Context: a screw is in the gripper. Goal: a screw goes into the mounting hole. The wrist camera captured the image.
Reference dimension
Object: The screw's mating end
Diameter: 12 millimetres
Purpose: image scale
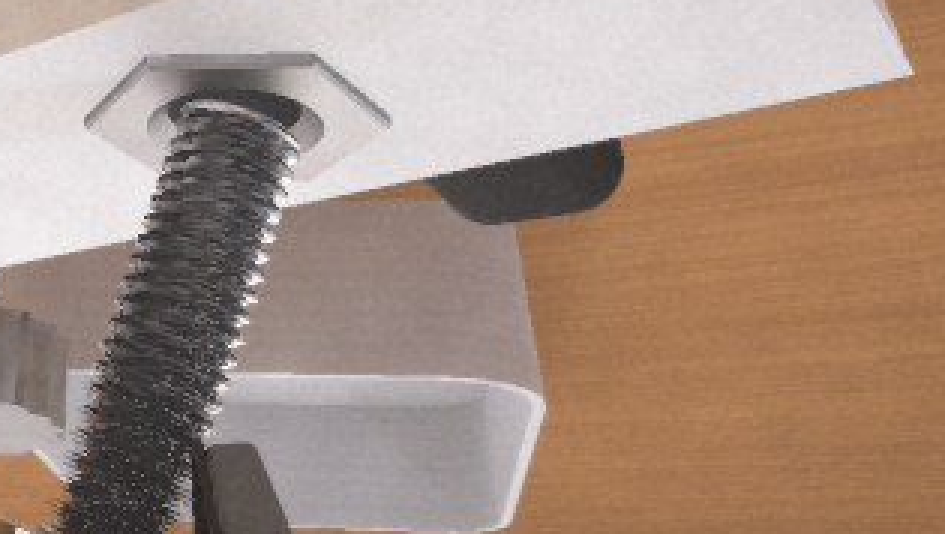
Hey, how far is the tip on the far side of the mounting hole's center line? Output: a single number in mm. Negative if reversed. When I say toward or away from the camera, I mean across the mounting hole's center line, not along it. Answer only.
-5
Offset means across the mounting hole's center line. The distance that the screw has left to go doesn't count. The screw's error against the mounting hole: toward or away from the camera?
Toward
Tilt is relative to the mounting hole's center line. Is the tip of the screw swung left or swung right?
It's swung right.
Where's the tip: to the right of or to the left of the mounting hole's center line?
right
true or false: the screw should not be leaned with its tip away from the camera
false
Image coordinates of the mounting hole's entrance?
x=234, y=129
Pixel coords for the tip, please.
x=242, y=125
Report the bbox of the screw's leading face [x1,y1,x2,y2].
[183, 97, 301, 152]
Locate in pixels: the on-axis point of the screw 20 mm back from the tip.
x=174, y=332
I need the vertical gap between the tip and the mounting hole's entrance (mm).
2
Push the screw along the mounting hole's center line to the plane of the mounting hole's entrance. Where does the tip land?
x=241, y=106
